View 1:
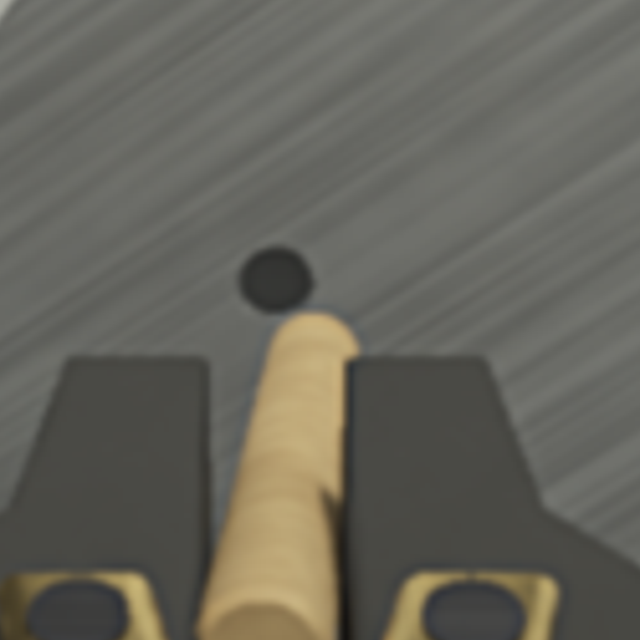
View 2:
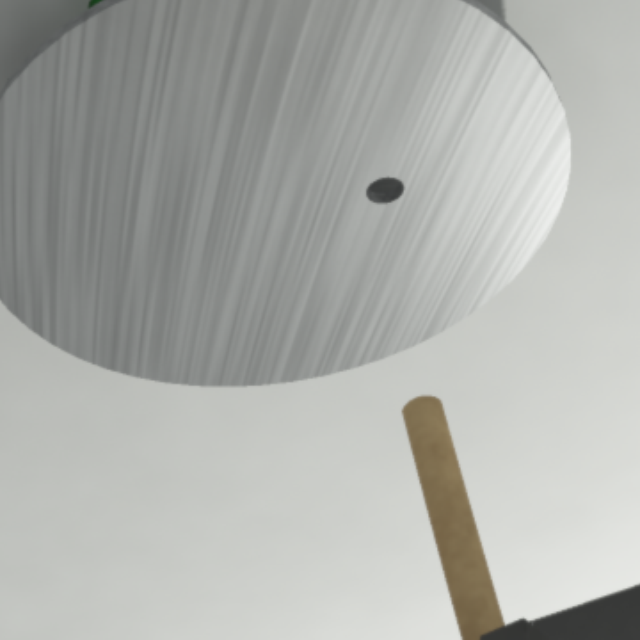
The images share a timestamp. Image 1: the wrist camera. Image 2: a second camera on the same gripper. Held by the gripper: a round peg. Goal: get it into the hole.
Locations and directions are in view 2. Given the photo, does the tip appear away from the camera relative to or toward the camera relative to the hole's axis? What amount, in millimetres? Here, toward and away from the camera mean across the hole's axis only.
3.1 mm away

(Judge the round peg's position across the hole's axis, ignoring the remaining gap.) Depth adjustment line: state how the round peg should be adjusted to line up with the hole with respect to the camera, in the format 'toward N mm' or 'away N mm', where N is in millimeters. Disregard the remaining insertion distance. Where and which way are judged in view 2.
toward 3.1 mm

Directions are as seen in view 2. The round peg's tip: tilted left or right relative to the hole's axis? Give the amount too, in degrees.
2 deg left

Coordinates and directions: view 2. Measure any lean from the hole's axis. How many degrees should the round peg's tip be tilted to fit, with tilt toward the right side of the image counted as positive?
2°

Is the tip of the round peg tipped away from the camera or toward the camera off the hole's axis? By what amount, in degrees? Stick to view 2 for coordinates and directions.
1 deg away

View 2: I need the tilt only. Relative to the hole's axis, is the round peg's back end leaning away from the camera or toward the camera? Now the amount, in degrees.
1 deg toward
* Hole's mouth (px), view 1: [275, 283]
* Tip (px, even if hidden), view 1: [313, 356]
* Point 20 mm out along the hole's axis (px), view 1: [275, 325]
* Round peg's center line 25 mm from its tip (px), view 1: [300, 436]
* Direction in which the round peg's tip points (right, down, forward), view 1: [0.08, -0.24, 0.97]
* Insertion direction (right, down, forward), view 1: [0.03, -0.24, 0.97]
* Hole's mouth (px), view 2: [385, 190]
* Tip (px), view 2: [421, 404]
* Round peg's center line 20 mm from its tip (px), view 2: [452, 519]
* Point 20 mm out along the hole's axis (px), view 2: [403, 279]
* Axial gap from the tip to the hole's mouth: 41.9 mm
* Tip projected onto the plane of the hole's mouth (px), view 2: [380, 203]
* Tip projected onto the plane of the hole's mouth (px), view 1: [307, 261]
